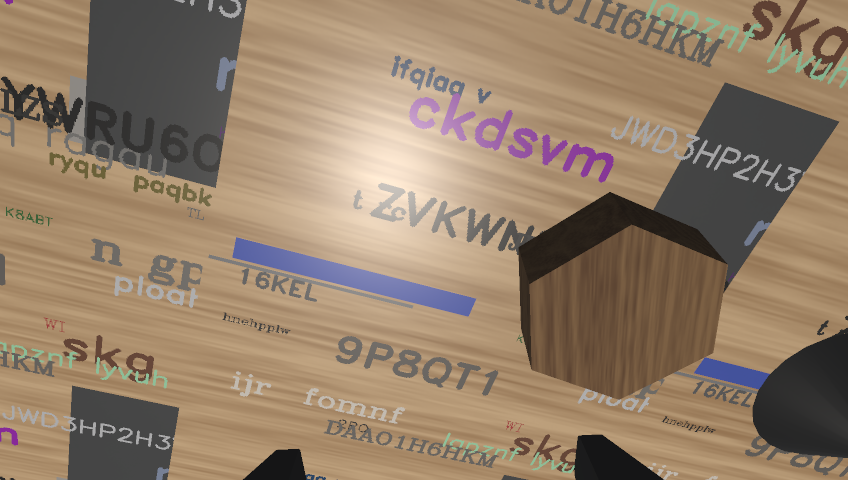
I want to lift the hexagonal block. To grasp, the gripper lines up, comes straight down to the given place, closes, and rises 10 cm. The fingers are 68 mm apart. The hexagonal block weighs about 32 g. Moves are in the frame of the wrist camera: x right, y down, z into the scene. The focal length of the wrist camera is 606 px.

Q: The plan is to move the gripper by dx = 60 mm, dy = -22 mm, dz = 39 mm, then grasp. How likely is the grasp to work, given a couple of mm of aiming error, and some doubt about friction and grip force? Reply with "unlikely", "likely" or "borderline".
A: likely

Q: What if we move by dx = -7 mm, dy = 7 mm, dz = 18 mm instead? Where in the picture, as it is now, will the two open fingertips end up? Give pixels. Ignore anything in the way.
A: (290, 467) and (533, 456)

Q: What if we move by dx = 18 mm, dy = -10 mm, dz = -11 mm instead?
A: (372, 440) and (667, 426)

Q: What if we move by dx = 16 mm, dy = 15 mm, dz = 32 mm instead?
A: (376, 476) and (601, 466)

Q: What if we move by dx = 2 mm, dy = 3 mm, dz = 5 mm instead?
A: (315, 471) and (578, 458)

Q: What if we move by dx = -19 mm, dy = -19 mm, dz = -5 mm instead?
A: (219, 394) and (501, 380)
